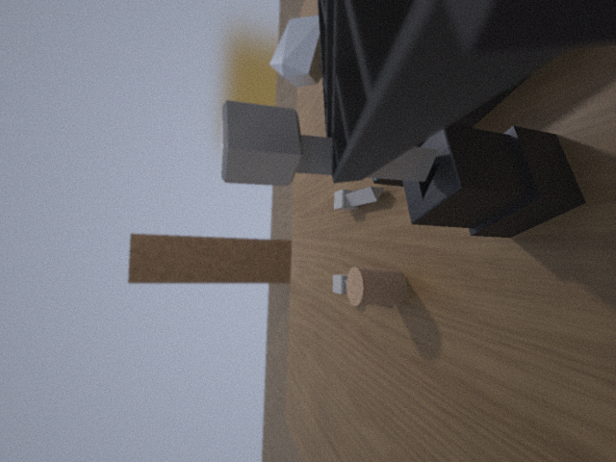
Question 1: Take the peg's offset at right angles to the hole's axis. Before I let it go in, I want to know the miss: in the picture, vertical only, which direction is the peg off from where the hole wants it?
Up

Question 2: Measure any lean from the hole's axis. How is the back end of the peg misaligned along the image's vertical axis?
Tilted down

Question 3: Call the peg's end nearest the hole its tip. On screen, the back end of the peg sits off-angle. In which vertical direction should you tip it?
Up

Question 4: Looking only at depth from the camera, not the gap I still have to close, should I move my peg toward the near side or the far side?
Toward the far side.

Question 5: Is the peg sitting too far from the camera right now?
No

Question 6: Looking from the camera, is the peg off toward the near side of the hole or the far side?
Near side
